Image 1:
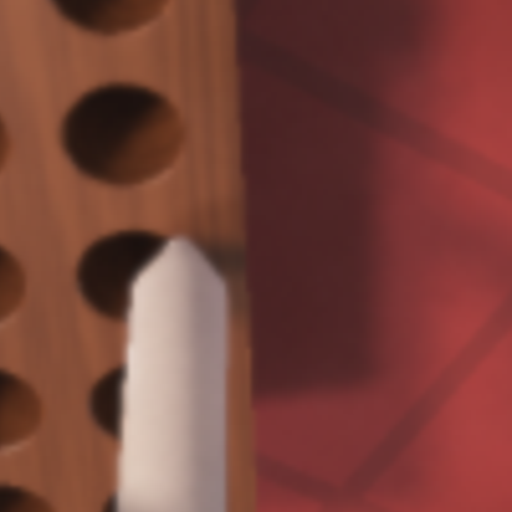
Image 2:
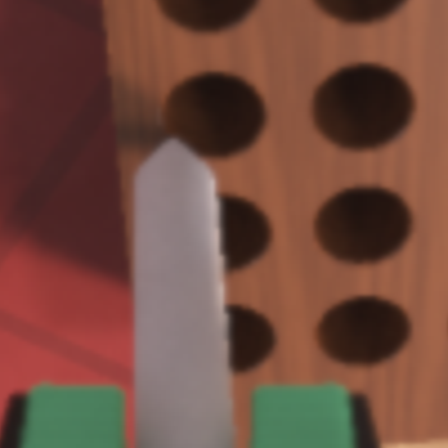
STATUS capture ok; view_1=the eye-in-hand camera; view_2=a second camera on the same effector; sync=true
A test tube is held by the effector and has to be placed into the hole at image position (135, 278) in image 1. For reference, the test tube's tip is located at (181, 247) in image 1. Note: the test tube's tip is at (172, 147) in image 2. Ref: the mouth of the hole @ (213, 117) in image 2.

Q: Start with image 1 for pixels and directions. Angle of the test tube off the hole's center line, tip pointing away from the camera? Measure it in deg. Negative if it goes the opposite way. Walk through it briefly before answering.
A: If it were straight, the test tube would be seen about 35° from end-on
It's seen about 36° from end-on
Its rear end leans 36 - 35 = 1° away from the camera, so its tip points toward the camera
So: -1

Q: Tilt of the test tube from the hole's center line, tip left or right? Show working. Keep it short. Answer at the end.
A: Tip at (181, 247)
30 mm back along its center line: (174, 437)
If it were straight, that would be at (184, 433)
The difference has a component of 9.5 px left
At about 10.87 px/mm, that's 9.5 / 10.87 = 0.9 mm
Its rear end leans asin(0.9 / 30) = 2° that way, so its tip points right
So: Right

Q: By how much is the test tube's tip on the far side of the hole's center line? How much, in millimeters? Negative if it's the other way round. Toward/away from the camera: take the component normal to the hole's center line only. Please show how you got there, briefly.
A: Image 1: tip at (181, 247), hole at (135, 278)
Image 2: tip at (172, 147), hole at (213, 117)
Let g be the gap along the axis, d the offset away from image 1's camera, and s the offset to the right in image 1
s ≈ 4.9 mm
In image 1 it looks -3.5 mm out along the axis: 0.59 g + 0.81 d - 0.02 s = -3.5
In image 2 it looks 3.6 mm out along the axis: 0.54 g - 0.84 d - 0.03 s = 3.6
Solving: g = 0.2 mm, d = -4.3 mm
So: -4.3

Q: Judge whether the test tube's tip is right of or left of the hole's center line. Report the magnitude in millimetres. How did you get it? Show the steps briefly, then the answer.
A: Tip at (181, 247), hole at (135, 278)
Gap along the axis ≈ 0.2 mm
Pushed straight in, it lands at (181, 246)
Its miss has a component of 46.3 px right
Scale that way ≈ 9.41 px/mm
Offset = 46.3 / 9.41 = 4.9 mm
So: 4.9 mm right
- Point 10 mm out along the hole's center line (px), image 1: (133, 336)
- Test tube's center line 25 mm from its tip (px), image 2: (177, 271)
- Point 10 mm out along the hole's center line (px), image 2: (214, 164)
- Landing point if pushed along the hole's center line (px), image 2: (172, 146)

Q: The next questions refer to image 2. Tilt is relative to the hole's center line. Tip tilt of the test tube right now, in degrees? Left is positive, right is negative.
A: +2°

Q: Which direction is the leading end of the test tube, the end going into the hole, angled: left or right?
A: left

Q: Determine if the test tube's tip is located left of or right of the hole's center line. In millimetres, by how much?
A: 5.0 mm left

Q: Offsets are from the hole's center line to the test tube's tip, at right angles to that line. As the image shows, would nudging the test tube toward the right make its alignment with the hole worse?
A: No
